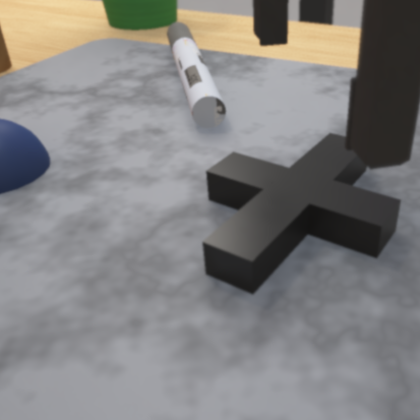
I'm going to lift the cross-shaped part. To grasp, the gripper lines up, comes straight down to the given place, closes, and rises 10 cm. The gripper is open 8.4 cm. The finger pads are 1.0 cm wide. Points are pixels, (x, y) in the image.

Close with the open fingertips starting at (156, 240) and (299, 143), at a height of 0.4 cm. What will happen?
It's held firmly, and lifts cleanly.
